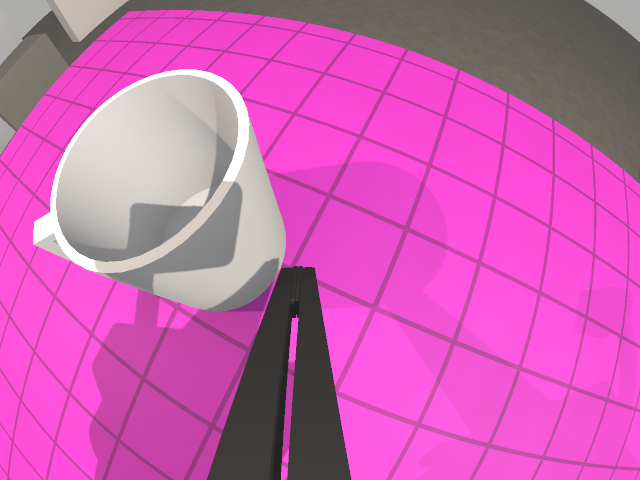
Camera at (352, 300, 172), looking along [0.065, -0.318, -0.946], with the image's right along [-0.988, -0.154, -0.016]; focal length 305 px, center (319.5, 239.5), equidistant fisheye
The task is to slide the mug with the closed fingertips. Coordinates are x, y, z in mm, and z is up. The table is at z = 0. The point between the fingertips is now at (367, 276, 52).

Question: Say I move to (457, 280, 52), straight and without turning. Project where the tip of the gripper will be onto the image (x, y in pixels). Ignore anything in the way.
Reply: (118, 251)

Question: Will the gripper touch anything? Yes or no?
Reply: Yes
